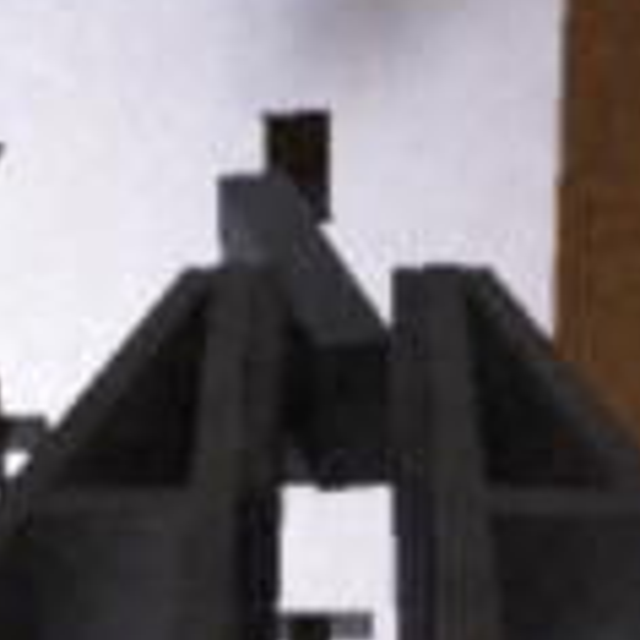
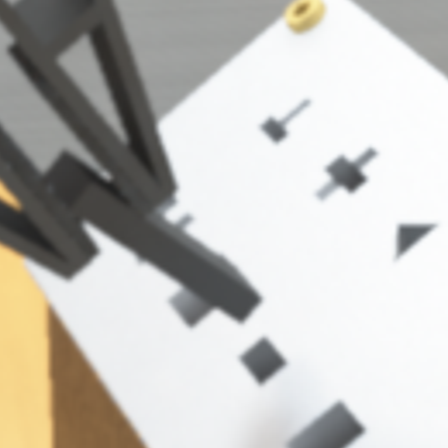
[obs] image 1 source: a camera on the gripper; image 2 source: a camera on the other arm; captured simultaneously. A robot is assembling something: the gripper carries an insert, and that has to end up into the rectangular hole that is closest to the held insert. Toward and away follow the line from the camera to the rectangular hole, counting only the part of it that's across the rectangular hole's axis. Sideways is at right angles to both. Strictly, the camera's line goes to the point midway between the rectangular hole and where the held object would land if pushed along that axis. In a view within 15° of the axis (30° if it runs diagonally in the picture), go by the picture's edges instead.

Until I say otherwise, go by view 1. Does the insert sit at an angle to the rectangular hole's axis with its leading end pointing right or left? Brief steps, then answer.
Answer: Leading end at [250, 233]
20 mm back along its center line: [318, 349]
If it were straight, that would be at [238, 406]
The difference has a component of 76.7 px right
At about 18.47 px/mm, that's 76.7 / 18.47 = 4.2 mm
Its tail end leans asin(4.2 / 20) = 12° that way, so its leading end points left
=> Left

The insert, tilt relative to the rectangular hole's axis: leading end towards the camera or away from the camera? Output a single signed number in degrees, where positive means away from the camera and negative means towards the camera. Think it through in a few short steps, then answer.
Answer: Leading end at [250, 233]
20 mm back along its center line: [318, 349]
If it were straight, that would be at [238, 406]
The difference has a component of 54.8 px towards the camera
At about 15.91 px/mm, that's 54.8 / 15.91 = 3.4 mm
Its tail end leans asin(3.4 / 20) = 10° that way, so its leading end points away from the camera
=> +10

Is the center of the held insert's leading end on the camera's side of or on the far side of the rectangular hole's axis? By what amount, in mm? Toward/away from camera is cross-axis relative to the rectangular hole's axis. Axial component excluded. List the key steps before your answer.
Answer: View 1: leading end at [250, 233], rectangular hole at [297, 168]
View 2: leading end at [239, 295], rectangular hole at [262, 360]
Let g be the gap along the axis, d the offset away from view 1's camera, and s the offset to the right in view 1
s ≈ -2.7 mm
In view 1 it looks 4.1 mm out along the axis: 0.44 g + 0.9 d + 0.02 s = 4.1
In view 2 it looks 7.5 mm out along the axis: 0.84 g + 0.55 d + 0.05 s = 7.5
Solving: g = 8.9 mm, d = 0.3 mm
=> 0.3 mm to the far side
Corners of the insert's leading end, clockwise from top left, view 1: [215, 174], [282, 169], [285, 291], [220, 297]
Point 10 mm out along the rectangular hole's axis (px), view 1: [294, 239]
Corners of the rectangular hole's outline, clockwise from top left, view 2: [236, 357], [265, 333], [289, 363], [260, 387]
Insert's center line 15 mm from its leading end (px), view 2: [153, 238]
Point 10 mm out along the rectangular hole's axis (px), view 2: [216, 305]
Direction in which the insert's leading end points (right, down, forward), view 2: [0.65, 0.35, 0.67]
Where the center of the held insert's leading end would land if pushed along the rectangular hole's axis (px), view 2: [280, 345]
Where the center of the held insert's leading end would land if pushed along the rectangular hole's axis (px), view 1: [255, 169]

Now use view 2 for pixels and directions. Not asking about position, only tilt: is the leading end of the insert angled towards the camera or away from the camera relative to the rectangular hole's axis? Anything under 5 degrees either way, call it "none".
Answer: Away

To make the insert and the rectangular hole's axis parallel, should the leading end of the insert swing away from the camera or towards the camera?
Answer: Towards
